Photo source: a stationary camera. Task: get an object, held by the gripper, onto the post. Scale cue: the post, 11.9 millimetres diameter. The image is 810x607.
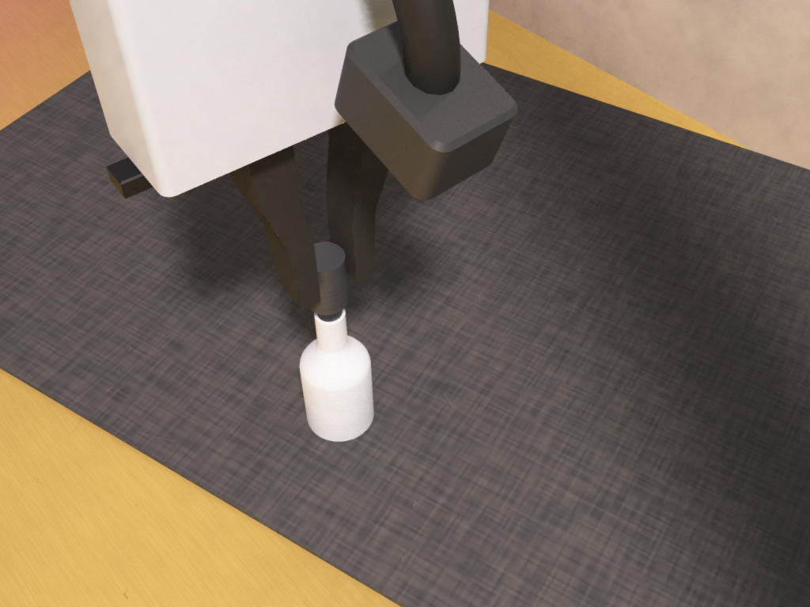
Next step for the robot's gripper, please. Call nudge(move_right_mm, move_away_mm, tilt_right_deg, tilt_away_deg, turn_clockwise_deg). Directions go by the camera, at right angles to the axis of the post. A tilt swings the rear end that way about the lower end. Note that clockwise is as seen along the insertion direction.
nudge(0.3, 0.3, -1, 0, 0)

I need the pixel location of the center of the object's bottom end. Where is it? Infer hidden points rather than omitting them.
[327, 300]

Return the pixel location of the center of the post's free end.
[329, 312]

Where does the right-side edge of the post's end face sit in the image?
[345, 310]

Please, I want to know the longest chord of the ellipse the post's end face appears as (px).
31

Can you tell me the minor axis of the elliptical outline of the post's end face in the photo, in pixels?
23

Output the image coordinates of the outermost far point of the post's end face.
[328, 300]

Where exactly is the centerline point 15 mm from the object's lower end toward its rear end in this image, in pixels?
[325, 272]

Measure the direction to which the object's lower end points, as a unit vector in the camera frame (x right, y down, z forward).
[0.00, 0.68, 0.73]

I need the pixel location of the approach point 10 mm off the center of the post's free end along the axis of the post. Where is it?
[327, 294]

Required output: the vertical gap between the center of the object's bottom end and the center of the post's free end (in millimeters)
7.0

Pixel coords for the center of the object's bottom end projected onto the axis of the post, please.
[328, 299]

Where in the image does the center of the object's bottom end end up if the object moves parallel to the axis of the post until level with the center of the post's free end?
[328, 312]
